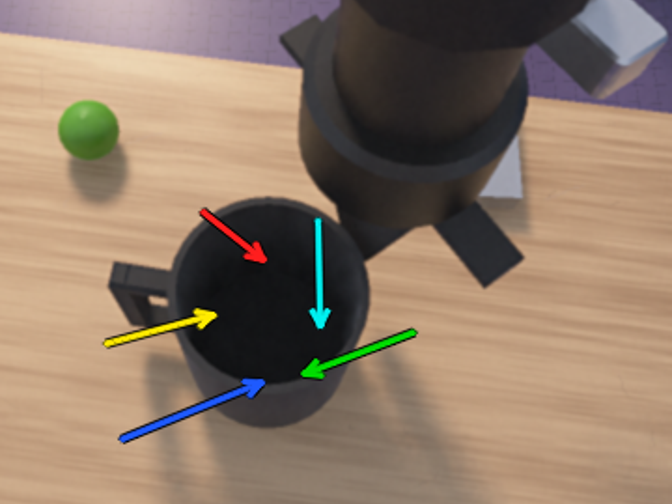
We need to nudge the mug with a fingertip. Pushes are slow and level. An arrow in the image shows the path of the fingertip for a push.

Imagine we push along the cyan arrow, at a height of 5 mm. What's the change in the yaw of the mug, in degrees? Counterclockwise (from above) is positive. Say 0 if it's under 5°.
-40
